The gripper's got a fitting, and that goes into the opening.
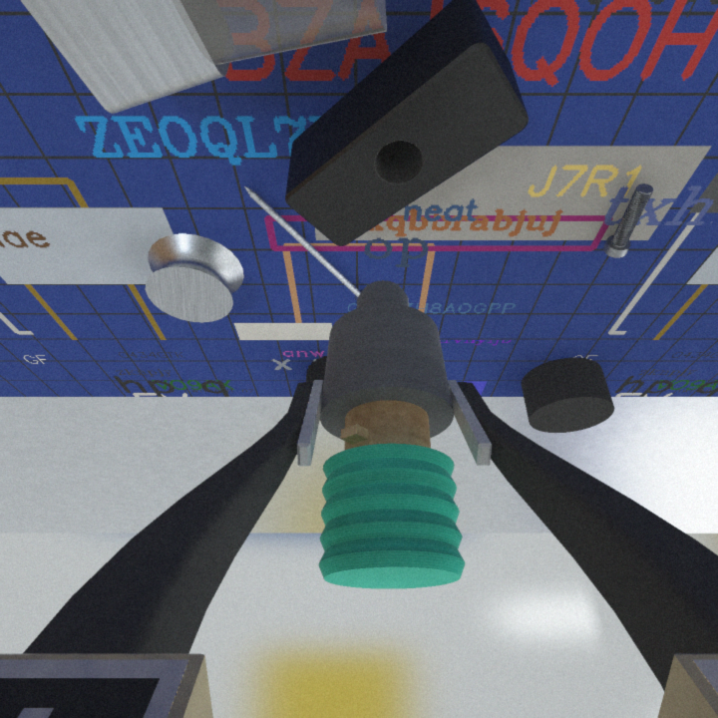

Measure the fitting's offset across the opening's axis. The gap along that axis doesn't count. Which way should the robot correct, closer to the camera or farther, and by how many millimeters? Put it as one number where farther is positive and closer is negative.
-7.9 mm
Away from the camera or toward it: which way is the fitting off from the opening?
away
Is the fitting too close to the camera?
No.
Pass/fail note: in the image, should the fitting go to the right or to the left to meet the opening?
To the right
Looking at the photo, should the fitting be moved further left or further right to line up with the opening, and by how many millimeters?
Further right, 6.4 mm
